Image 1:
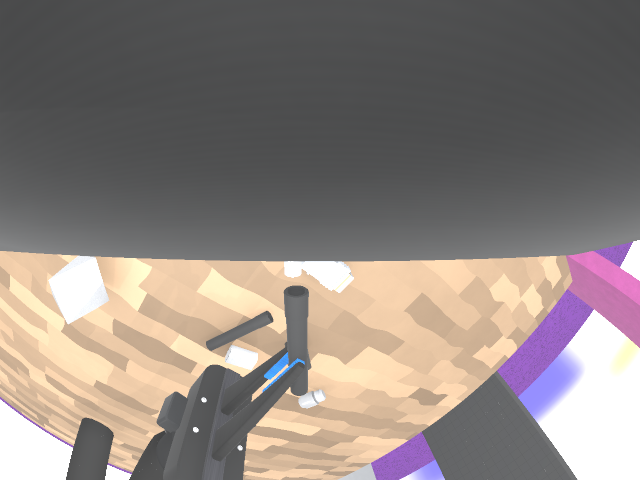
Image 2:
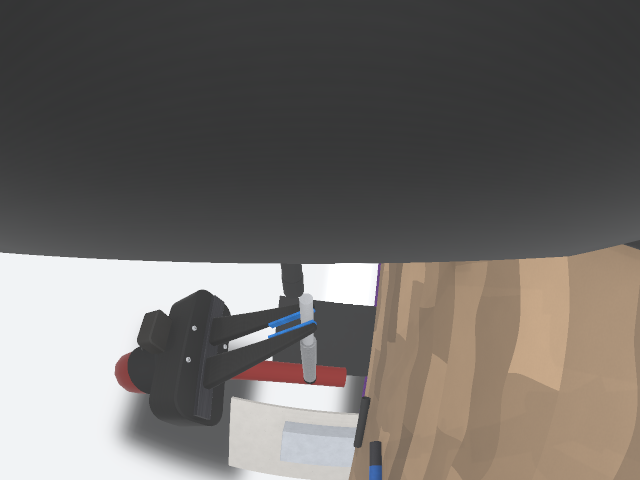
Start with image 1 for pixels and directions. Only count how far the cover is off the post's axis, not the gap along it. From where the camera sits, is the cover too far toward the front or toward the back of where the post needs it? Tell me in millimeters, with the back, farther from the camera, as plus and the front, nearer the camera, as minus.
-8.3 mm

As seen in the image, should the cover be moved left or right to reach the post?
Left

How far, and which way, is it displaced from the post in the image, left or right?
1.7 mm right

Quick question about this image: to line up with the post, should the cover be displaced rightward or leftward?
It should be displaced leftward.
